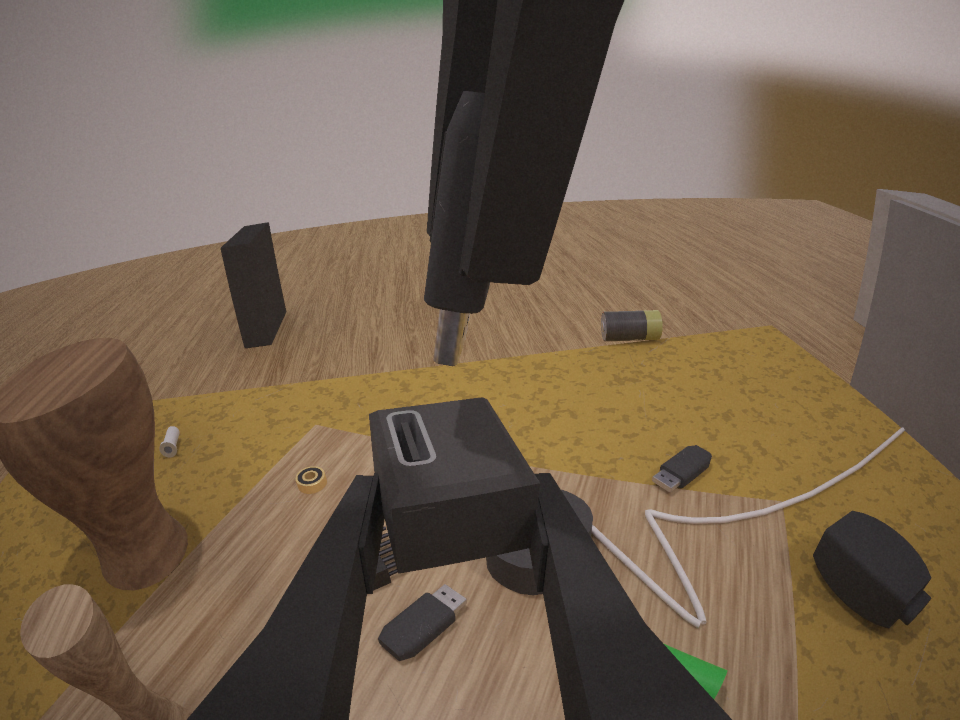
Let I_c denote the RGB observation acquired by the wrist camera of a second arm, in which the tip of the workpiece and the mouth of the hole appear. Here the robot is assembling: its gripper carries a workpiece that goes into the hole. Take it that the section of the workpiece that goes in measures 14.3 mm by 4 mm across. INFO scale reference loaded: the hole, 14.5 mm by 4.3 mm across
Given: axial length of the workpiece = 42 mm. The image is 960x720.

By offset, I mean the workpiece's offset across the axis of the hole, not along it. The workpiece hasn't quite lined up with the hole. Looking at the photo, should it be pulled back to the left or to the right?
It should be pulled back to the left.
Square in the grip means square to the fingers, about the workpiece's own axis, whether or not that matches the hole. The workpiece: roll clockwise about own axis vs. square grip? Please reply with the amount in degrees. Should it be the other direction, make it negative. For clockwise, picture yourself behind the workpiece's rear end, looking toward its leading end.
22
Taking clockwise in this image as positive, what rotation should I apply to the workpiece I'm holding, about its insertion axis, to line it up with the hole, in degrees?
-22°
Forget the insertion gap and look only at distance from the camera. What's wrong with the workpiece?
Too far from the camera.
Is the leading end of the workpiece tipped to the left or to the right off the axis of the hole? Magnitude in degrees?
left, 7°
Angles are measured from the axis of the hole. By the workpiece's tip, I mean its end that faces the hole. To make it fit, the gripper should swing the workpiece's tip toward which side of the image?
Right
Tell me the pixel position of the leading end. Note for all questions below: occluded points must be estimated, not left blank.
[450, 348]
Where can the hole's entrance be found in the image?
[409, 436]
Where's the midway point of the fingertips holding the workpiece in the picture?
[474, 259]
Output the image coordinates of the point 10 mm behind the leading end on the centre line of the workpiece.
[458, 293]
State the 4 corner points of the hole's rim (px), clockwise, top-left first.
[390, 415], [414, 412], [432, 459], [405, 463]
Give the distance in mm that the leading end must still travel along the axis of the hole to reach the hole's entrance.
12 mm
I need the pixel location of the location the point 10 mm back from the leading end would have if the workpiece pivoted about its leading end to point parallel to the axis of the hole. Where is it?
[450, 293]
